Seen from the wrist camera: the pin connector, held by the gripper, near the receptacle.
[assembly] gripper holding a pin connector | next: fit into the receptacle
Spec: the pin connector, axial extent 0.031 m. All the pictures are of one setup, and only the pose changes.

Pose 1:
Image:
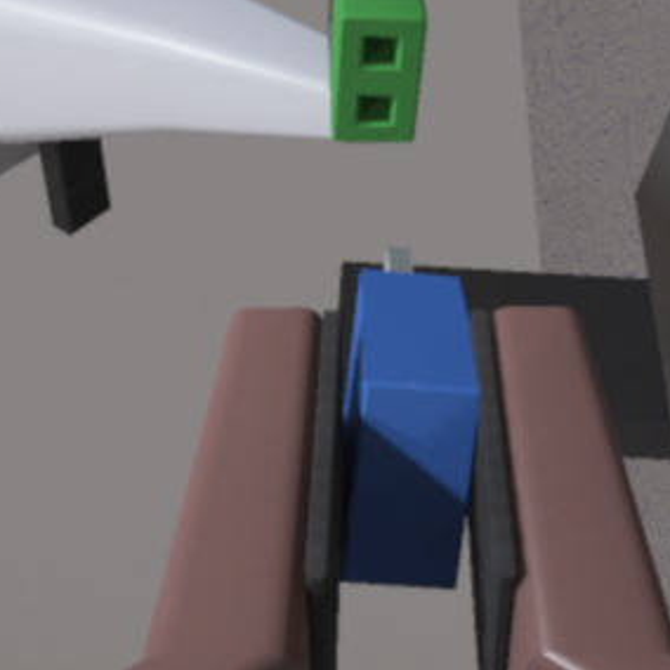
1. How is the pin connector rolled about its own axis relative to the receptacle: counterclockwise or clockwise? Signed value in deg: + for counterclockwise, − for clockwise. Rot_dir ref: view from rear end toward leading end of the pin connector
-3
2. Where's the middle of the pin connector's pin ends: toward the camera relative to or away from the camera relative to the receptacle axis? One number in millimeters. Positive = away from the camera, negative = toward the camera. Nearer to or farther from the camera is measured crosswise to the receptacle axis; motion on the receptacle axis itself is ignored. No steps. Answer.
14.6
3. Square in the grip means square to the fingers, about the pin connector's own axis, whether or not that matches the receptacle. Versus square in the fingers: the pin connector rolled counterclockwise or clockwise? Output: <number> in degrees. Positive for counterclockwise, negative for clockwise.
-6
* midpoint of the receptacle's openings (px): [378, 82]

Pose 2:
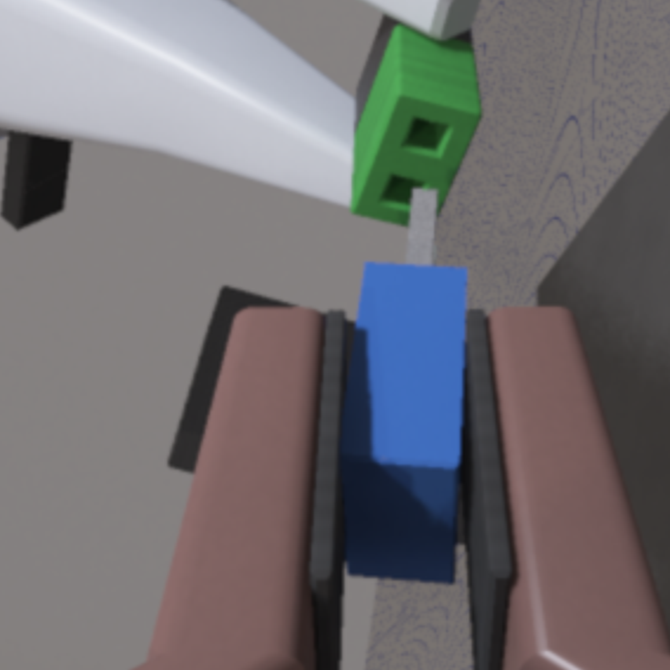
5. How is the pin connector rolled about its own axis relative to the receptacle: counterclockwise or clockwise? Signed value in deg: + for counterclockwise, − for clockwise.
18
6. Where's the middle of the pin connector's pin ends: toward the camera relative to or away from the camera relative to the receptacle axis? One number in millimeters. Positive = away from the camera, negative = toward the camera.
1.7
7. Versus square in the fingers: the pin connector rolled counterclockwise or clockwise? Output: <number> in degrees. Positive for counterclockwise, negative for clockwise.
1
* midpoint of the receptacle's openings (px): [414, 166]

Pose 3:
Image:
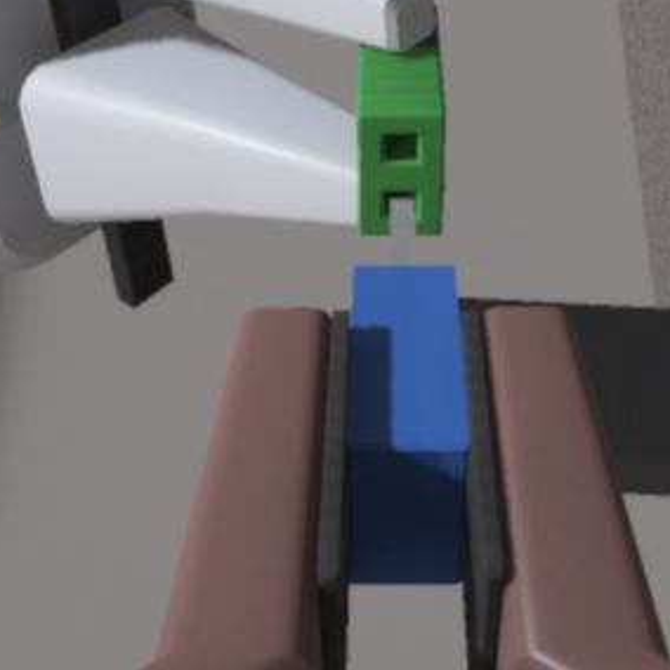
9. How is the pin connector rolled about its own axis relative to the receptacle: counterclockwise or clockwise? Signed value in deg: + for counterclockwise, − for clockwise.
0
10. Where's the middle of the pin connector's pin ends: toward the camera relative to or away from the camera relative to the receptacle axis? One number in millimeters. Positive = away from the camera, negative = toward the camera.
0.0
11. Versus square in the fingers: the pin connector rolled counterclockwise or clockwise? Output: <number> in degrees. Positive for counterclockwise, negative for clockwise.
0
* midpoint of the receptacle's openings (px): [400, 178]

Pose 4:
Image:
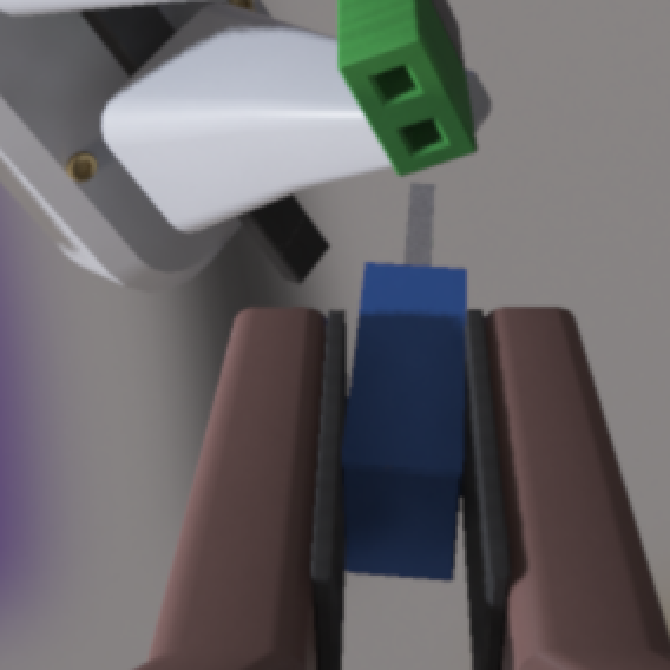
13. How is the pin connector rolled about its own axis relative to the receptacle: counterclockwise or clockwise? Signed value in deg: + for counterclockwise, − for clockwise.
-23
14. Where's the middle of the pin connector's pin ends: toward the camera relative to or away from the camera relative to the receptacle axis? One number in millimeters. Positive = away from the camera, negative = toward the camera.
5.7
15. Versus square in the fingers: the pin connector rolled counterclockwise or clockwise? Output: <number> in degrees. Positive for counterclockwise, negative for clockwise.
0
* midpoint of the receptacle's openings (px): [409, 111]

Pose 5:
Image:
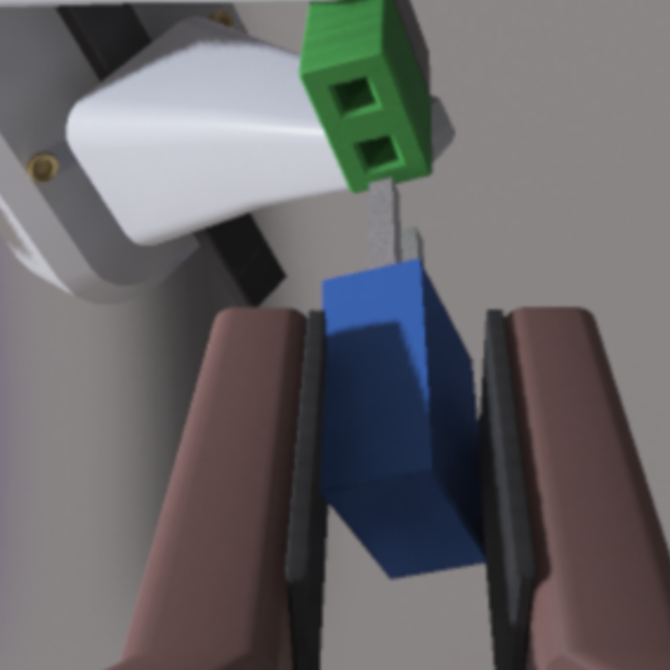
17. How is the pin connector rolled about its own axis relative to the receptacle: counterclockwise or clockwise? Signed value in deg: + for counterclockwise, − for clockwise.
1
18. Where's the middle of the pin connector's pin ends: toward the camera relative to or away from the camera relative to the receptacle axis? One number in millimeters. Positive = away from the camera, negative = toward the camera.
4.3
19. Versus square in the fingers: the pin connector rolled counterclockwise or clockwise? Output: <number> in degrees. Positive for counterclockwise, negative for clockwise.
19
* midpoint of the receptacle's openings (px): [367, 126]

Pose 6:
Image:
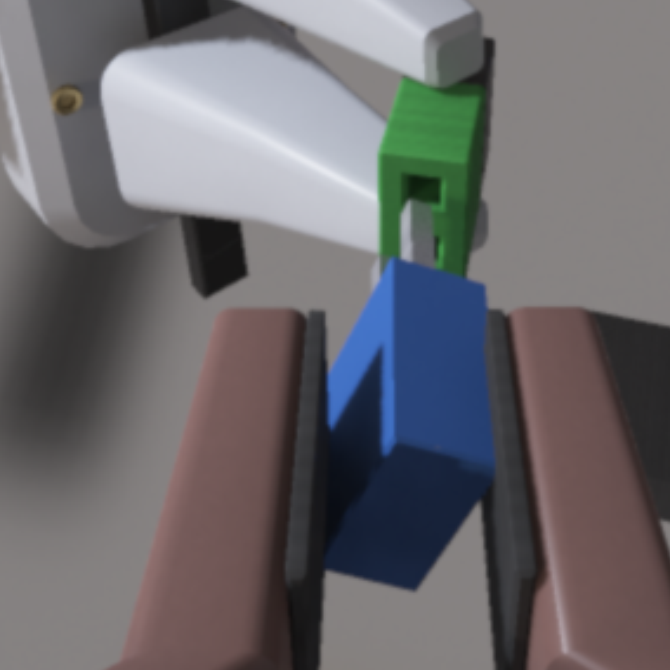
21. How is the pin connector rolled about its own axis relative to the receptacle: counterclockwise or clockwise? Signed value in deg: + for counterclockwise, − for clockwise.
-22
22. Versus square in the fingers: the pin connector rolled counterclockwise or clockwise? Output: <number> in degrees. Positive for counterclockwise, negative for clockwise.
-22
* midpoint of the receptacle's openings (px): [422, 221]

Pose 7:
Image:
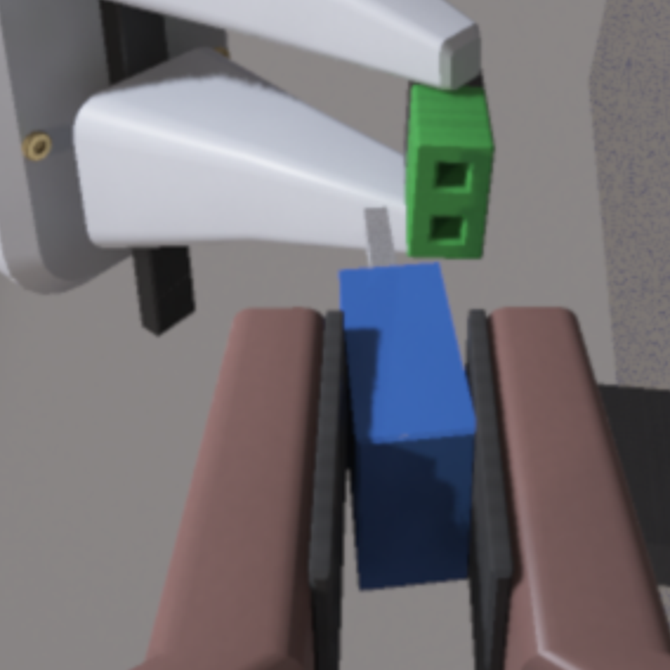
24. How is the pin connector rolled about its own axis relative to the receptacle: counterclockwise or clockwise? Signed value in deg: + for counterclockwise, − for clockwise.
3
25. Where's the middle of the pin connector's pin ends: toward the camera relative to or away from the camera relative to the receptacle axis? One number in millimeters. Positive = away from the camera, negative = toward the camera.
-8.9
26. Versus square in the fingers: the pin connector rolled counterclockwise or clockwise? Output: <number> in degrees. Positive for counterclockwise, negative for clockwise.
0
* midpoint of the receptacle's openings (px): [450, 204]
